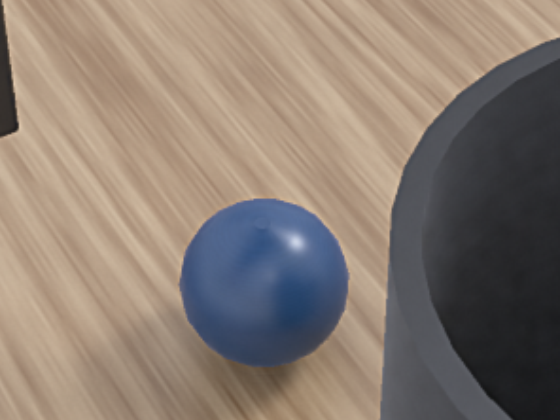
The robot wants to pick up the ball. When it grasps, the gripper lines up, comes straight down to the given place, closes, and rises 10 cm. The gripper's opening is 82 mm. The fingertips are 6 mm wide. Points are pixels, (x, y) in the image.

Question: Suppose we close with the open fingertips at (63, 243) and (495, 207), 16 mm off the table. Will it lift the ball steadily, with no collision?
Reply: No
